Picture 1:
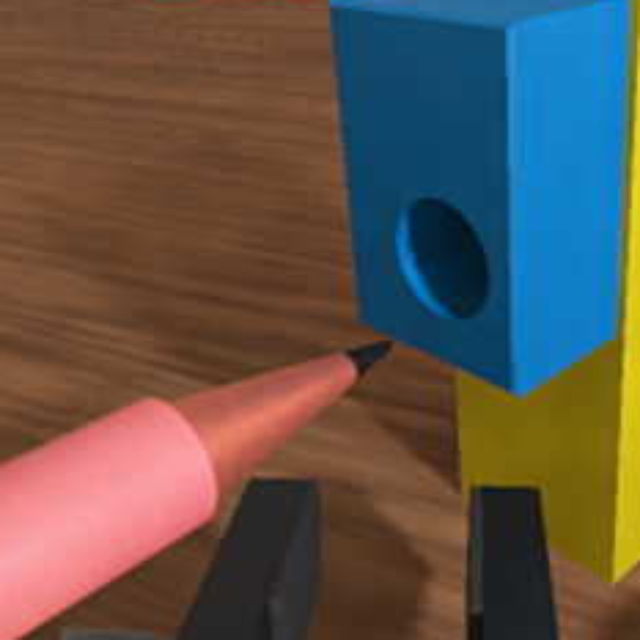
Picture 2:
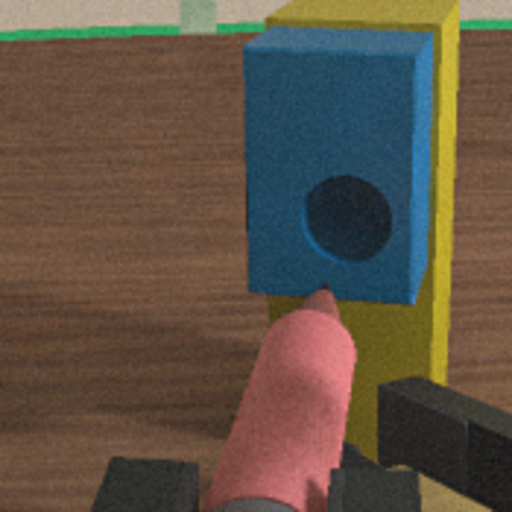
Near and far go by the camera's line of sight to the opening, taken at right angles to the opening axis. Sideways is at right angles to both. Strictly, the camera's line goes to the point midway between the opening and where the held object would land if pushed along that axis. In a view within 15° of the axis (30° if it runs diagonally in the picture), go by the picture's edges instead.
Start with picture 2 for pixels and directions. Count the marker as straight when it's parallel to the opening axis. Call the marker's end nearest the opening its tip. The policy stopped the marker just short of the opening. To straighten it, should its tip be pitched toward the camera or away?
Its tip should be pitched toward the camera.
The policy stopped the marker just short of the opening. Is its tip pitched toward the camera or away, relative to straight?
Its tip is pitched away from the camera.
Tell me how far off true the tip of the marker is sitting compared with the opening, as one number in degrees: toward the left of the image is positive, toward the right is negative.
4.3°
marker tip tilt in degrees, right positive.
-4.3
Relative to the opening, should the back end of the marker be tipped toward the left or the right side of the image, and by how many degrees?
Toward the left side, 4.3 degrees
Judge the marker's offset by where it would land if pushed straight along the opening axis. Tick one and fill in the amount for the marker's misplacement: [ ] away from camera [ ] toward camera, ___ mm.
Away from camera, 12.4 mm
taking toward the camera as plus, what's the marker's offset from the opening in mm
-12.4 mm
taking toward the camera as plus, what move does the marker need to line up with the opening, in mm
+12.4 mm
